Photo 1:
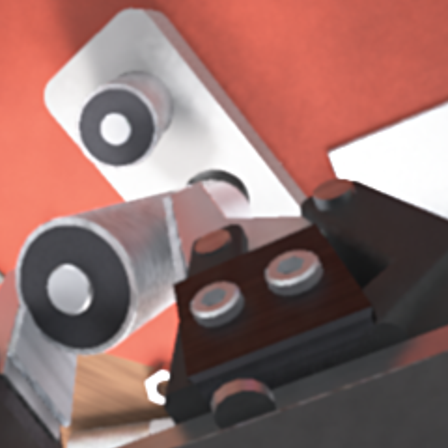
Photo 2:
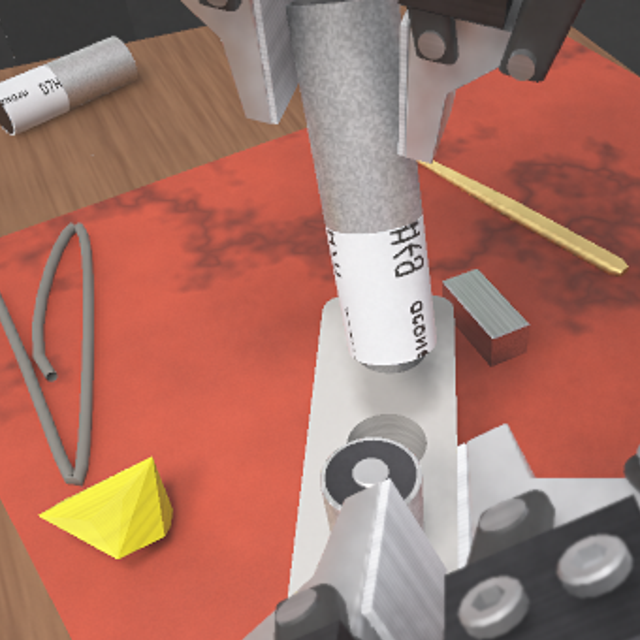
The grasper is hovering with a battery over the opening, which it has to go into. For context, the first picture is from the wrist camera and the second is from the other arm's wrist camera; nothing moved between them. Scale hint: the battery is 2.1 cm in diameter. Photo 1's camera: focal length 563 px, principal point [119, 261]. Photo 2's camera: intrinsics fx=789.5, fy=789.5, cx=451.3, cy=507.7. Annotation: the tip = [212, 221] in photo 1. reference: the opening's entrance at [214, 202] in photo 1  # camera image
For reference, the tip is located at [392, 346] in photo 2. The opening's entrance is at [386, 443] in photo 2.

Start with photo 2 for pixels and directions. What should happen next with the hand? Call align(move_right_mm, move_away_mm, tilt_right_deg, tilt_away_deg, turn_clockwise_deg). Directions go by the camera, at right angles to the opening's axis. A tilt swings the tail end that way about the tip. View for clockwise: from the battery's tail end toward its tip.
align(-3.5, -3.1, 4, -18, 0)
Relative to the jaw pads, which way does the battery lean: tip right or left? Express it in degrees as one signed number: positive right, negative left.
16
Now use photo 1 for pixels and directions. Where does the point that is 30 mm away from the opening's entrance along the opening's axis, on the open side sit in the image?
[211, 236]
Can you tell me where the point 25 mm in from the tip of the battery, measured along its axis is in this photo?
[178, 237]
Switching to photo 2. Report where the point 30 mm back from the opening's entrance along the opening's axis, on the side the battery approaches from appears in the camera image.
[379, 360]
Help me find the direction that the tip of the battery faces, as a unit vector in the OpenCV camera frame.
[0.09, 0.80, 0.60]
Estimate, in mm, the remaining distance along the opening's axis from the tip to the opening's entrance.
31.5 mm
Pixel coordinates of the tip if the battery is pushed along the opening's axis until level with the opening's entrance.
[399, 433]
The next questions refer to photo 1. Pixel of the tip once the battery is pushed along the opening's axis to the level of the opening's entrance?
[216, 188]
